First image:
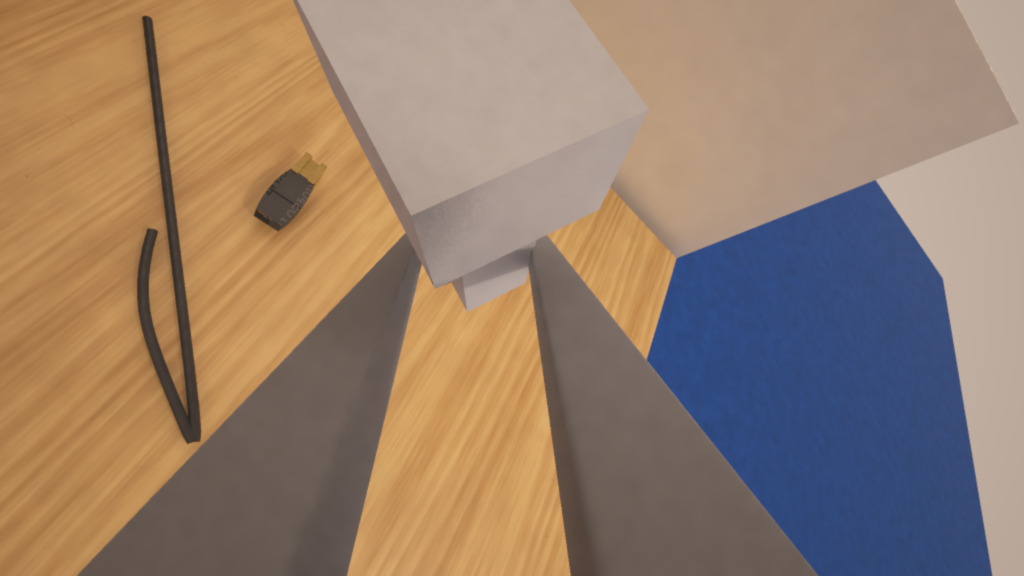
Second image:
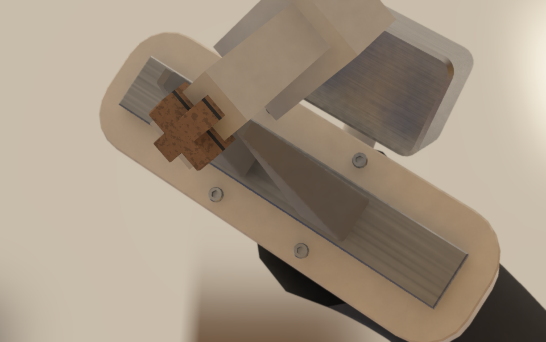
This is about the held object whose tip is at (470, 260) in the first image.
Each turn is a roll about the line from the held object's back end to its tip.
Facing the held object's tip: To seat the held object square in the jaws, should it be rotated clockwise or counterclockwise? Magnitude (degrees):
26° counterclockwise
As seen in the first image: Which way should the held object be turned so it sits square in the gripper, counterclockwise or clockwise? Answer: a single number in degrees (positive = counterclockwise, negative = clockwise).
-26
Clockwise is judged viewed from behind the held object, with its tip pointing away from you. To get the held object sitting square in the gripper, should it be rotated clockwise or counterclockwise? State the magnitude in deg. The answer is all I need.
26° clockwise
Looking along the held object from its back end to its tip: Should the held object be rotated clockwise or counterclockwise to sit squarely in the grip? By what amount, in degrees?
26° clockwise
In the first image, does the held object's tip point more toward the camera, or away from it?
away
